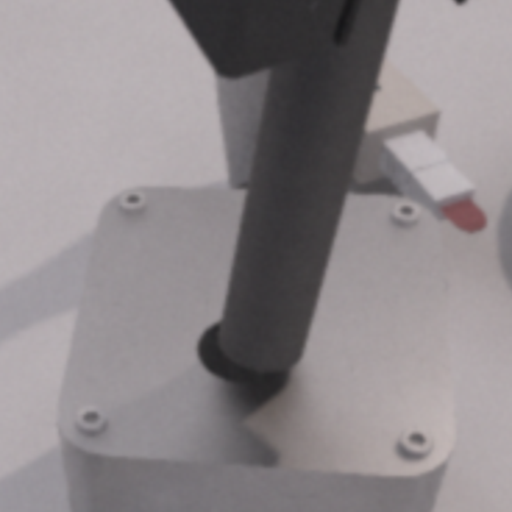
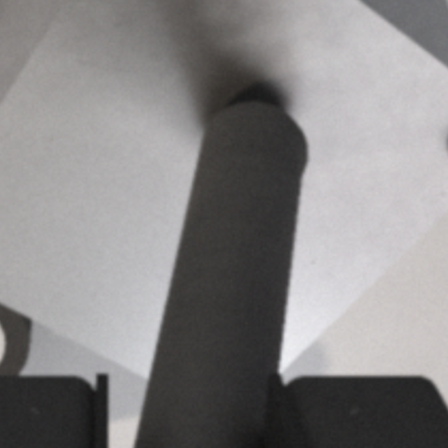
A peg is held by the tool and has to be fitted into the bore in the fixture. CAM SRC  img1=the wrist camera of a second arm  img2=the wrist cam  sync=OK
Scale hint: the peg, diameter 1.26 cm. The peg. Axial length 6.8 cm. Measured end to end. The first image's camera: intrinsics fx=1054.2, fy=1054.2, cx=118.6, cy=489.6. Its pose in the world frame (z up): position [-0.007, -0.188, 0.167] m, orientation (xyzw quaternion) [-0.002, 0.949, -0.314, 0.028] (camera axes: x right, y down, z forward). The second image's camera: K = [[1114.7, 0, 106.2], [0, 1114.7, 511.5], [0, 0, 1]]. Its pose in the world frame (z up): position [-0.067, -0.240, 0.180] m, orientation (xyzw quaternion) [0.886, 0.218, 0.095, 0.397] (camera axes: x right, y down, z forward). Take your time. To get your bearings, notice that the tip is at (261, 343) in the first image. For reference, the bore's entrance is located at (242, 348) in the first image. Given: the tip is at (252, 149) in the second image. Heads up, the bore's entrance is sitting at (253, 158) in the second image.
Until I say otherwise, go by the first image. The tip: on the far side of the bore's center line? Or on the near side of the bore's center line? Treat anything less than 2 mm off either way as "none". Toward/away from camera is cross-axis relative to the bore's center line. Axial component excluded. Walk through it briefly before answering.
The first image: tip at (261, 343), bore at (242, 348)
The second image: tip at (252, 149), bore at (253, 158)
Let g be the gap along the axis, d the offset away from the first image's camera, and s the offset to the right in the first image
s ≈ 2.6 mm
In the first image it looks 0.9 mm out along the axis: 0.7 g + 0.72 d - 0.01 s = 0.9
In the second image it looks 0.1 mm across the axis (right is positive): -0.73 d - 0.68 s = 0.1
Solving: g = 4.0 mm, d = -2.6 mm
Answer: Near side
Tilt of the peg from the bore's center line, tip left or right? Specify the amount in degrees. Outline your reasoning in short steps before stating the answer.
Tip at (261, 343)
30 mm back along its center line: (305, 152)
If it were straight, that would be at (275, 167)
The difference has a component of 29.9 px right
At about 8.27 px/mm, that's 29.9 / 8.27 = 3.6 mm
Its rear end leans asin(3.6 / 30) = 7° that way, so its tip points left
Answer: 7° left
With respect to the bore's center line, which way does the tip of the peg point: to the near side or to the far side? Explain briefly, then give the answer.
If it were straight, the peg would be seen about 45° from end-on
It's seen about 53° from end-on
Its rear end leans 53 - 45 = 8° to the far side, so its tip points to the near side
Answer: Near side
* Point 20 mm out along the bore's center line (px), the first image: (249, 243)
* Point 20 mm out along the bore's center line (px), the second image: (268, 253)
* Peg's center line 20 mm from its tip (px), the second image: (235, 251)
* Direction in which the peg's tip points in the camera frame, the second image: [0.18, -0.76, 0.62]
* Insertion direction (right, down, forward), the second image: [0.00, -0.75, 0.67]
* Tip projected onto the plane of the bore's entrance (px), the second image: (250, 132)
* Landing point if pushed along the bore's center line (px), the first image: (259, 362)
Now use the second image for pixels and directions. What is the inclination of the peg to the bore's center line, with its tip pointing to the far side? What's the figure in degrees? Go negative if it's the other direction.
0
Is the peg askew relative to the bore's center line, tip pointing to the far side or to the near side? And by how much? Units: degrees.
0°
